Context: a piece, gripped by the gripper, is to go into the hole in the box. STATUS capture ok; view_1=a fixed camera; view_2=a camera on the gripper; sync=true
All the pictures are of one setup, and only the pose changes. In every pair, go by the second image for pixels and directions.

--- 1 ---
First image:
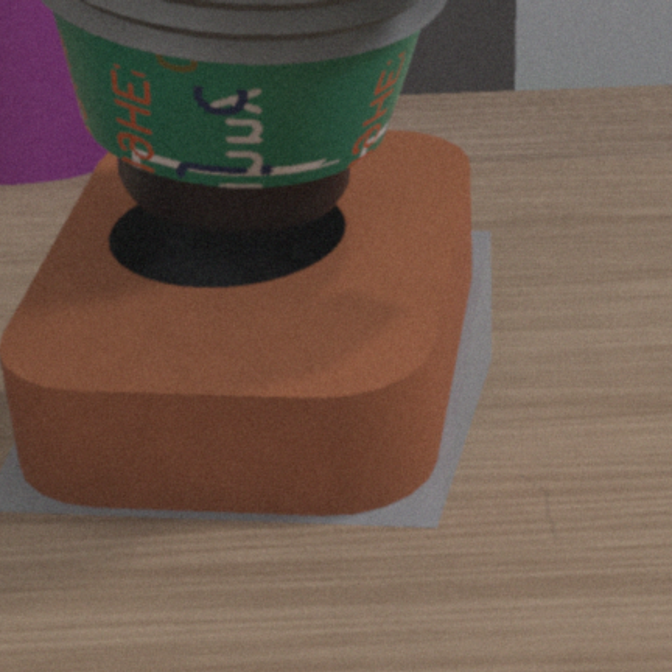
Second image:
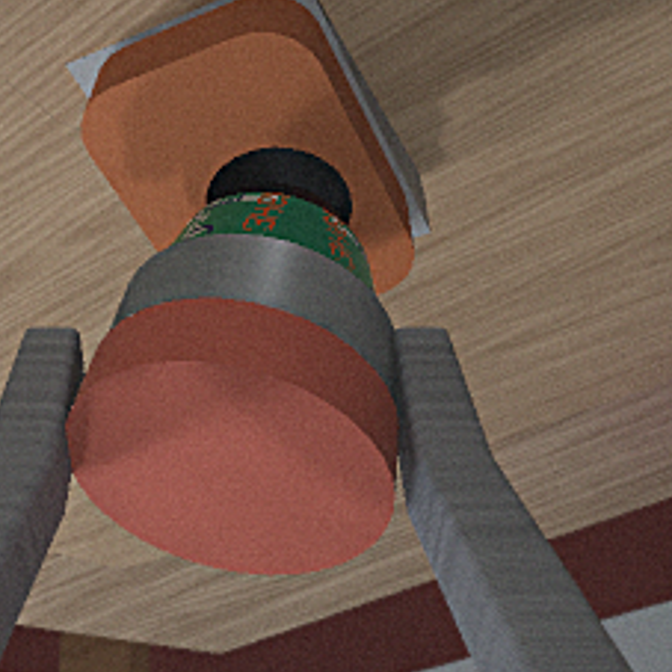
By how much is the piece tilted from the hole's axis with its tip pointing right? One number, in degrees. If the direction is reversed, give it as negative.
+7

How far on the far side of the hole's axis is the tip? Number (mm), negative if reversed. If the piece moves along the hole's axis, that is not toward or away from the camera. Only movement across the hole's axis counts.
+3.0

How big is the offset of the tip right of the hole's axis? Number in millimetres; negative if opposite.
+0.6

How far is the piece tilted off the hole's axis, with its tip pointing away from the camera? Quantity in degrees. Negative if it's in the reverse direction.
-1
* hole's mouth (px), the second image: [278, 206]

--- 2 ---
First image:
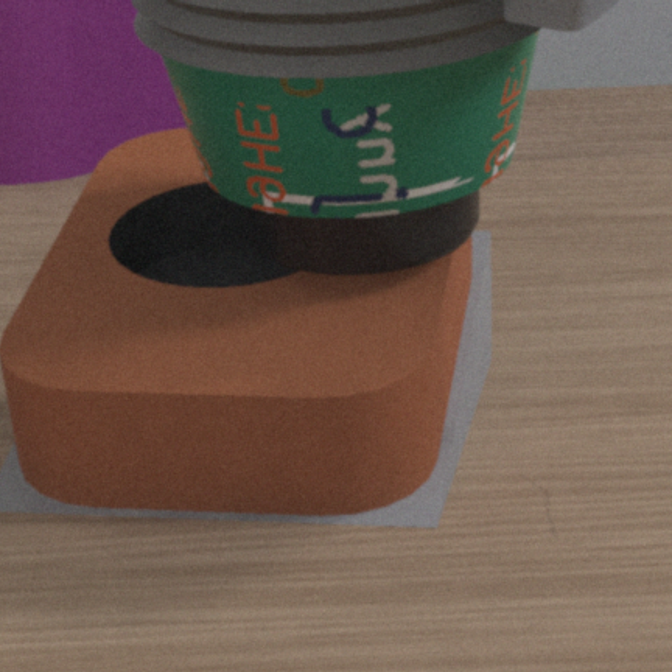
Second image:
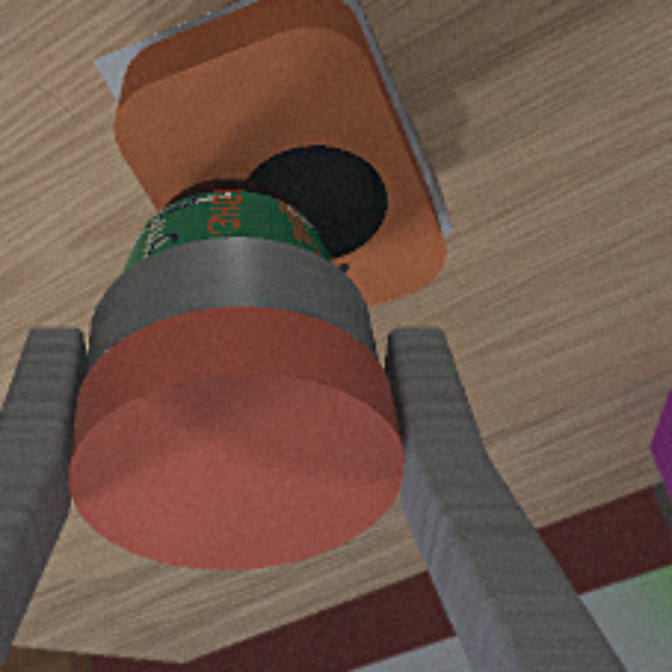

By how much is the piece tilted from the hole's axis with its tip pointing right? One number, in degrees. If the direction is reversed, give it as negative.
-2

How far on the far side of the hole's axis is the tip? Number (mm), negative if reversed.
+3.5

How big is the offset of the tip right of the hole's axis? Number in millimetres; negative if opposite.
-17.7

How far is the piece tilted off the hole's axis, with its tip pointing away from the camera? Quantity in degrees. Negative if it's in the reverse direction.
-3
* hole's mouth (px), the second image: [312, 206]

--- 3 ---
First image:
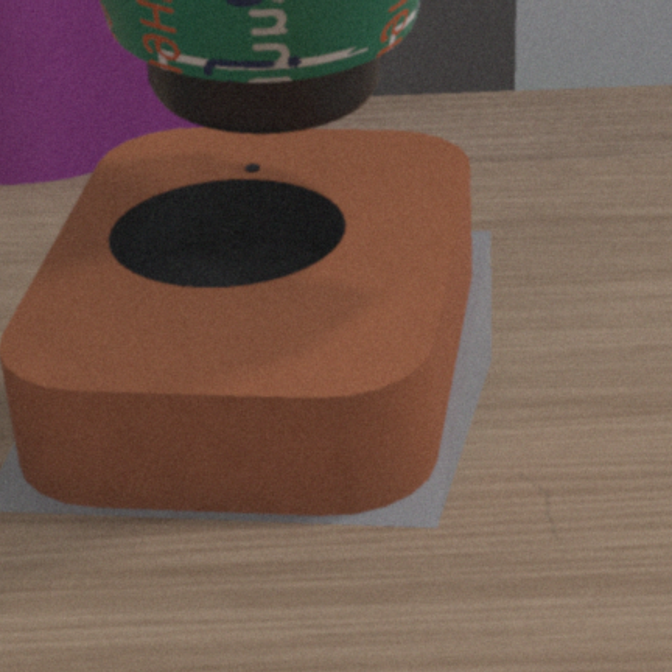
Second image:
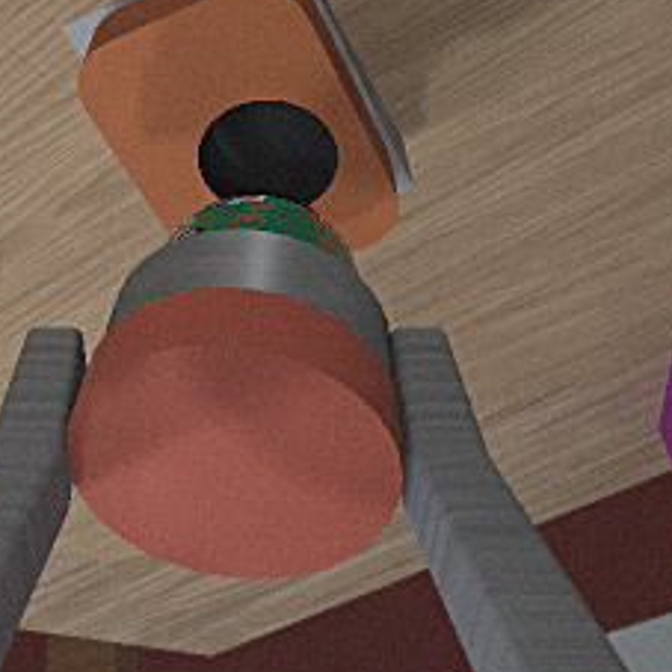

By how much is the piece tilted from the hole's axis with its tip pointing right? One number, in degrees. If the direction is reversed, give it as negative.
+4

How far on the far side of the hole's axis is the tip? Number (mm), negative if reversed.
+9.4

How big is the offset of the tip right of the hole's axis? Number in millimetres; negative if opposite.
-0.6

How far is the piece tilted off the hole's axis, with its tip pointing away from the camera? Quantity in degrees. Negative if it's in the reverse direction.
+2
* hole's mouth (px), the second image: [267, 159]

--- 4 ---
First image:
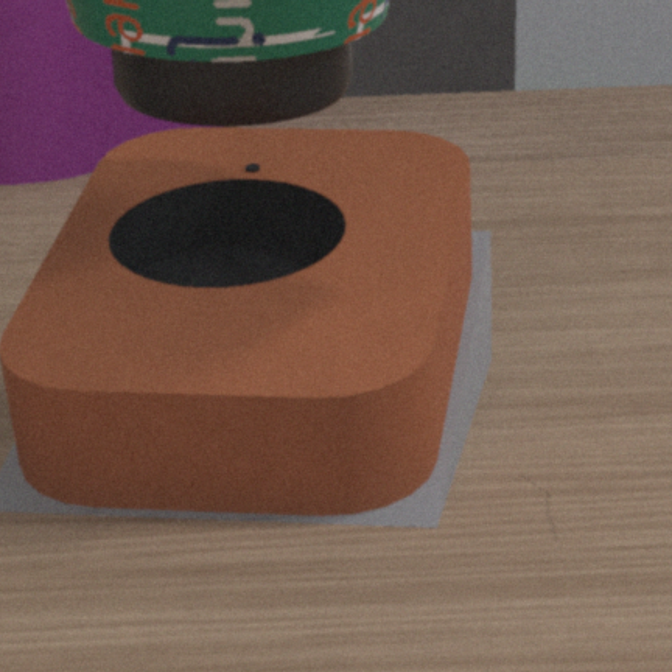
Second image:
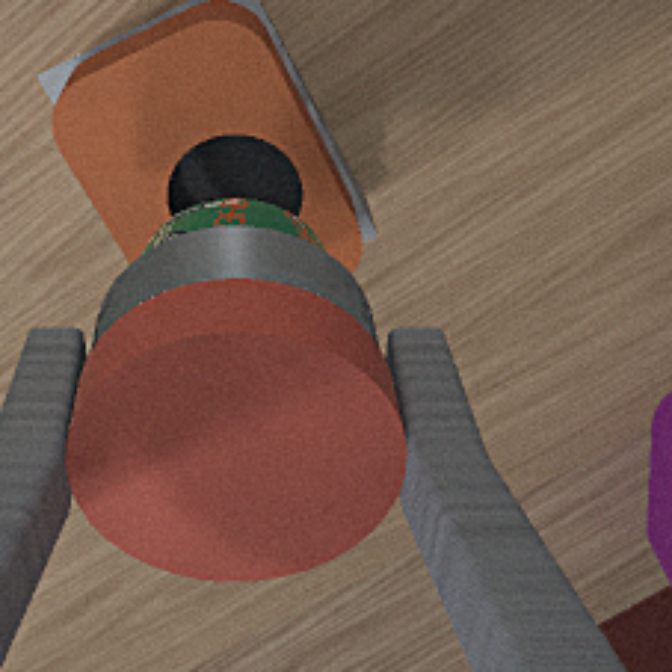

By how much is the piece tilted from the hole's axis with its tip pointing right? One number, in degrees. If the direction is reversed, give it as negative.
-1

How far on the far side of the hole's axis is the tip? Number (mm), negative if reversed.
+3.7

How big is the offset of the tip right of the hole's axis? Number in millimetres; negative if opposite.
-0.1

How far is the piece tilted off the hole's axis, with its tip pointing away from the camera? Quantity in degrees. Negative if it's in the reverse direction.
-5
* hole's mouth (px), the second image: [234, 196]

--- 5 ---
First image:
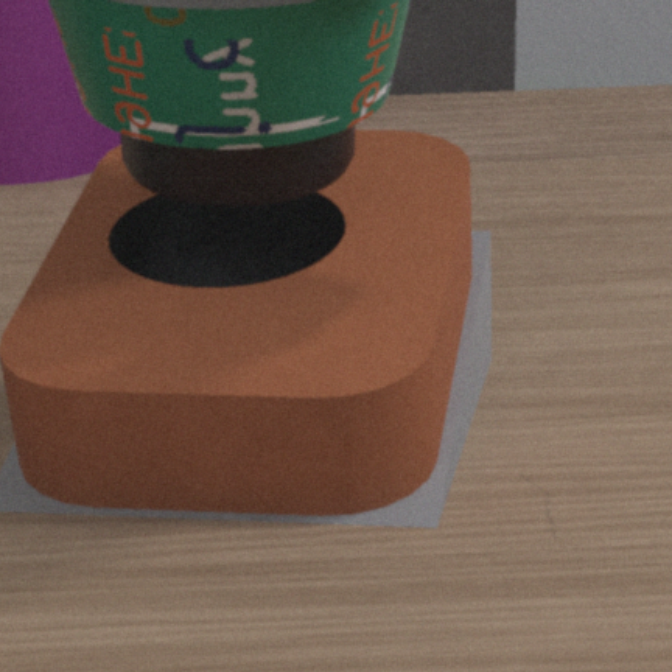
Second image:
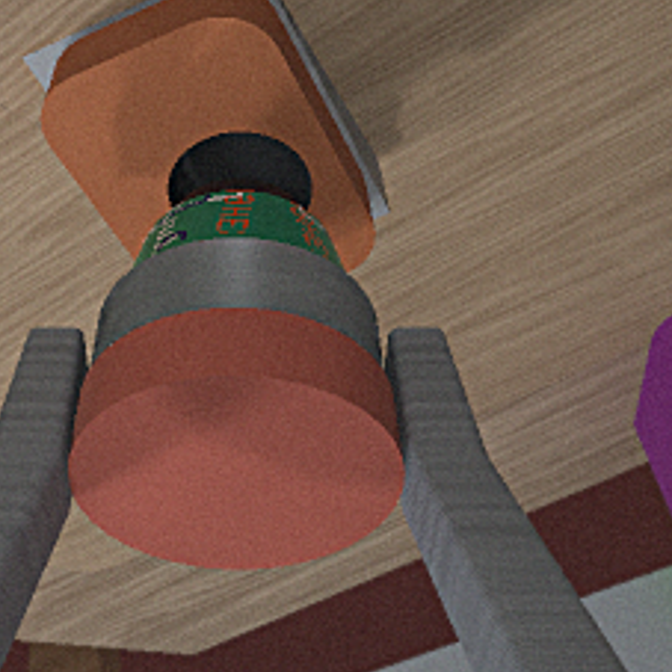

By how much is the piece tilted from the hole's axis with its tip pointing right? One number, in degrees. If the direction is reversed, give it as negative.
+1

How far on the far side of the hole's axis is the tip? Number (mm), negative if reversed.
+3.4

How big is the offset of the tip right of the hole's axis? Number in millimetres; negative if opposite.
-0.2

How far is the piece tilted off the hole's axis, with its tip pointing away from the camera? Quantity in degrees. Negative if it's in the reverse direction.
-3
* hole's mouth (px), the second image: [240, 191]

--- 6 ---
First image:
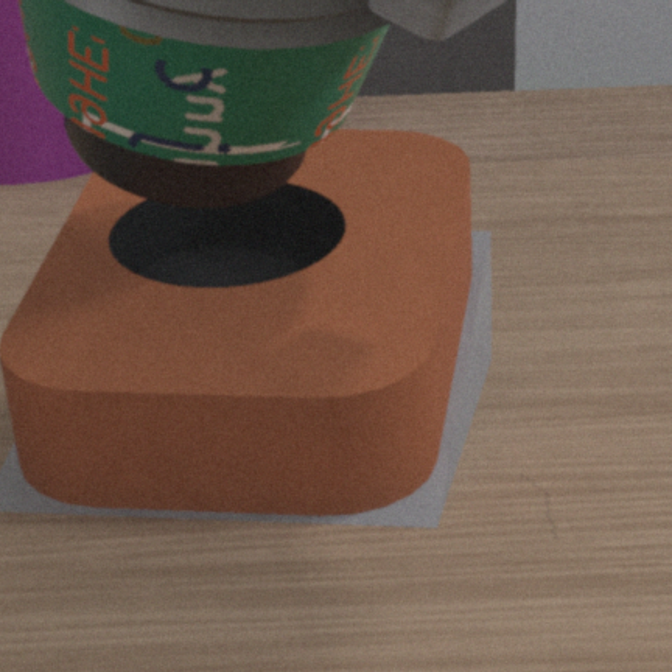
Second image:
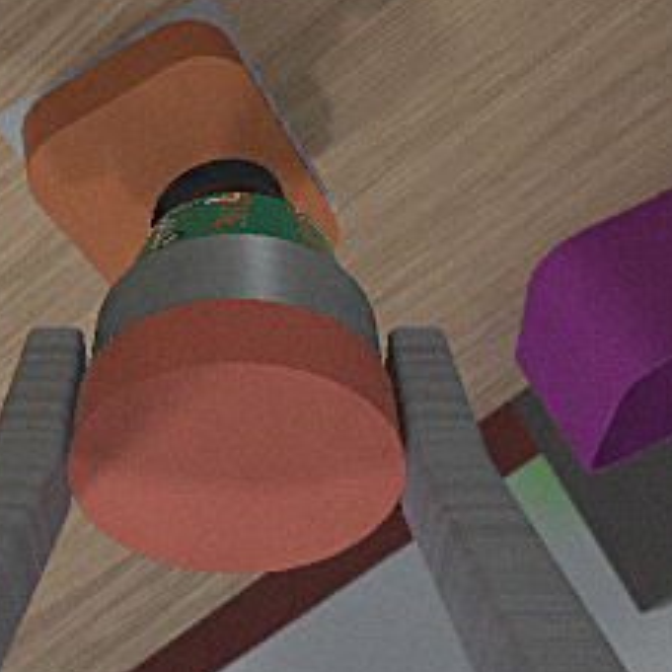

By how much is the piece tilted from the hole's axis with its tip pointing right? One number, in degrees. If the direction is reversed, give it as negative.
+14

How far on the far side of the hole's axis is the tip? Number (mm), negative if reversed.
-5.9

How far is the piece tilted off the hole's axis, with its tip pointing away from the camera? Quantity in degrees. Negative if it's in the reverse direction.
+4
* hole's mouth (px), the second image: [218, 214]
